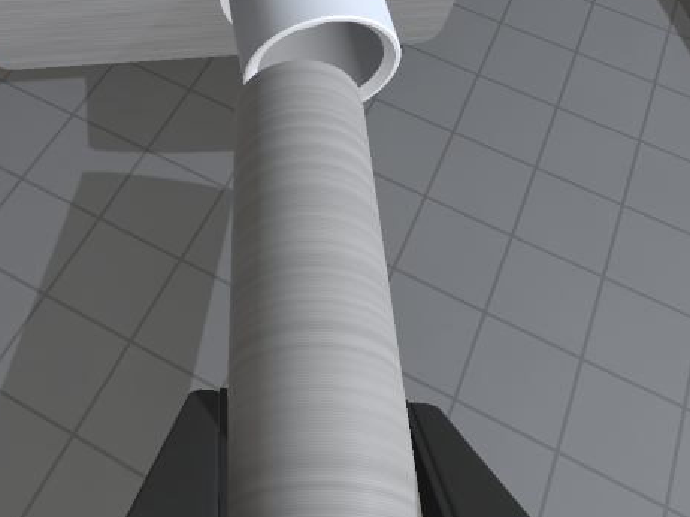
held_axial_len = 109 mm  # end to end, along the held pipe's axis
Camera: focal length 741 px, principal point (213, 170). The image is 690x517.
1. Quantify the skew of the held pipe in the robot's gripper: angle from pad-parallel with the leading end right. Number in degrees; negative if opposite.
0

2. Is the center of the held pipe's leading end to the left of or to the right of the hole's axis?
Left

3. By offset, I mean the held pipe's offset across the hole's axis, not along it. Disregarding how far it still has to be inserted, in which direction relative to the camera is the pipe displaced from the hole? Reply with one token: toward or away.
toward

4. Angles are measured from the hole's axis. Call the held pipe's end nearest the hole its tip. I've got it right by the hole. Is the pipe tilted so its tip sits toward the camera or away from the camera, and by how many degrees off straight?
Tip away from the camera, 13°

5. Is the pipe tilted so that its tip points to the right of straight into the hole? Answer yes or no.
yes

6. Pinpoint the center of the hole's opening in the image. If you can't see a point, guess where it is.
(322, 72)

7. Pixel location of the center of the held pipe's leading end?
(298, 109)

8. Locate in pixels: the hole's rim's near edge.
(313, 31)

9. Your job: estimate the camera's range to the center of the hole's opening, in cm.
16.4 cm

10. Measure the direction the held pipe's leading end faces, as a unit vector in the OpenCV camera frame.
[0.04, -0.74, 0.67]

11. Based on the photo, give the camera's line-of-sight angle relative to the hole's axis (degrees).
53 degrees

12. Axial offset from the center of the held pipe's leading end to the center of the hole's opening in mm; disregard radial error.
9.6 mm

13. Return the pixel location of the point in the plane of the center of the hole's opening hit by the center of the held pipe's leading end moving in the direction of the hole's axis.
(290, 73)
